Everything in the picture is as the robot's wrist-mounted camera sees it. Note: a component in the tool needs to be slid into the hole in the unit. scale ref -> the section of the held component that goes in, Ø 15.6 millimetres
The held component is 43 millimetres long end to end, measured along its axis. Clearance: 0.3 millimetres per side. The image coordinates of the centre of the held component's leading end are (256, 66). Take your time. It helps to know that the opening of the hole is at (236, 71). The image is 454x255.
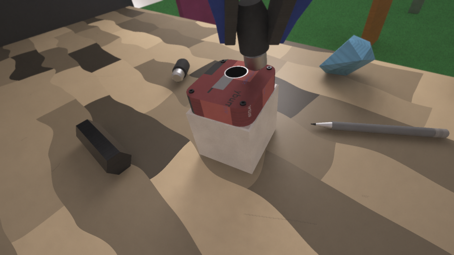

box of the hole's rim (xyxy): [225, 66, 247, 77]
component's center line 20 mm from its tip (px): (253, 39)
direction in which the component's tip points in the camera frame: [0.19, 0.62, 0.76]
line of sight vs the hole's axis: 61°
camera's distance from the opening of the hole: 16.0 cm
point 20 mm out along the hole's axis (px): (233, 45)
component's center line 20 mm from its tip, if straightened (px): (255, 37)
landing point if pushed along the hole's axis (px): (256, 72)
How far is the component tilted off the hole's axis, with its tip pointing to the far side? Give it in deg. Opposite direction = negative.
7
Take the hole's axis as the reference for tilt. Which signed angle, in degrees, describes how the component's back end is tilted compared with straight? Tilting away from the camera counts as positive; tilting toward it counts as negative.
-7°
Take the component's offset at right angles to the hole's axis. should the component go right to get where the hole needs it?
no
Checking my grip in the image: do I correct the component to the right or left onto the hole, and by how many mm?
Left, 14.6 mm
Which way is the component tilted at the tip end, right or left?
Right
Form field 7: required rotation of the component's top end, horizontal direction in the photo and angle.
Right, 4°
